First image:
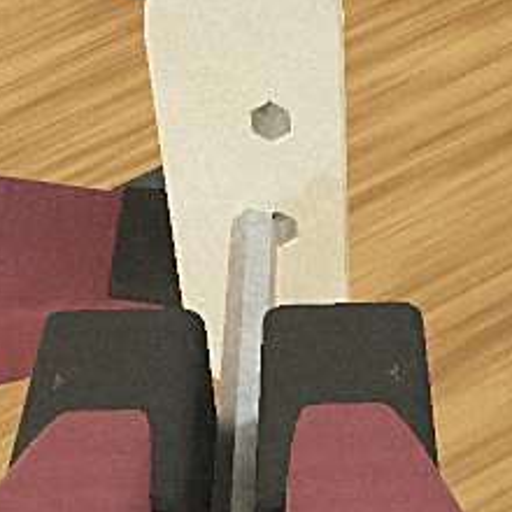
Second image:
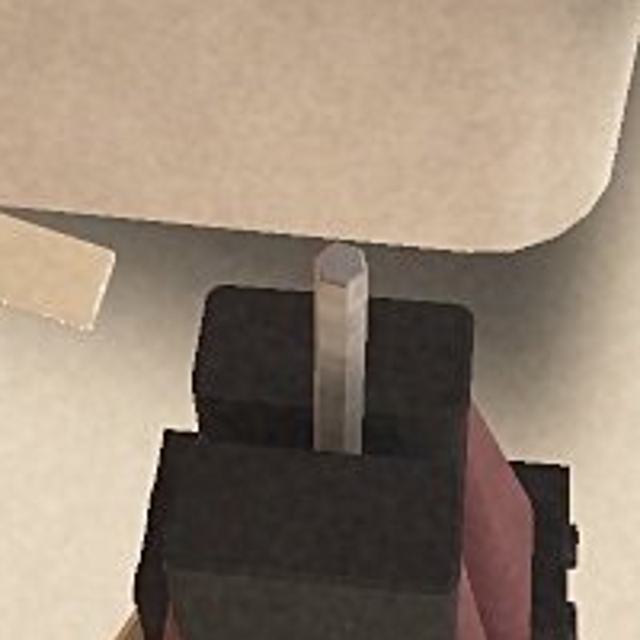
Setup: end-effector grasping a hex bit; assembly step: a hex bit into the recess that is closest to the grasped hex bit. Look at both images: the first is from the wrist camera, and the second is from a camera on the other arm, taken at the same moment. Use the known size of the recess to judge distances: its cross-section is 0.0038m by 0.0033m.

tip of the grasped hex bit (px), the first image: (254,225)
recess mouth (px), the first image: (270,123)
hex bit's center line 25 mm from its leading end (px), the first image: (242,460)
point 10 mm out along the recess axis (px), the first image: (268,190)
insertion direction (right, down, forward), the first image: [-0.03, -0.72, 0.69]
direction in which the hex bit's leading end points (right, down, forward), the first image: [-0.03, -0.72, 0.69]
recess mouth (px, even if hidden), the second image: (335,99)
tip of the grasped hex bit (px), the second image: (341,263)
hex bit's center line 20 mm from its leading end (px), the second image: (338,417)
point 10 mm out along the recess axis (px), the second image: (333,199)
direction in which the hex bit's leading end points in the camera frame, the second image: [0.00, -0.71, -0.70]
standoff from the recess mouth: 15.6 mm
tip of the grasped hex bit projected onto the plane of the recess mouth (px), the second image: (344,112)
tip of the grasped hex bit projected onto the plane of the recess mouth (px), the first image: (260,117)

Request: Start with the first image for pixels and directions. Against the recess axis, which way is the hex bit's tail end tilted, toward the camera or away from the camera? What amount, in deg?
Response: 0.0°

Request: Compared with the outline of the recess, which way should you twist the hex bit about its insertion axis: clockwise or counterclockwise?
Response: Twist it clockwise.

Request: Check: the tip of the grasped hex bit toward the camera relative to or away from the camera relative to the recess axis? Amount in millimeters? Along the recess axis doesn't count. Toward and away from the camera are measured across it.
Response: toward, 0.5 mm

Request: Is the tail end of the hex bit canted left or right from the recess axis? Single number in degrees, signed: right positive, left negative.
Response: 0.0

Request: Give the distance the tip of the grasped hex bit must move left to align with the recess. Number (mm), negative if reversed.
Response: -0.9

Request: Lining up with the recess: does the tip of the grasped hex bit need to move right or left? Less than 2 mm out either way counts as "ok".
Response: ok

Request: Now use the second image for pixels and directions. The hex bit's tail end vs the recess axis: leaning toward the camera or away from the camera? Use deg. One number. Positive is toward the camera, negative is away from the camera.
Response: 0.0
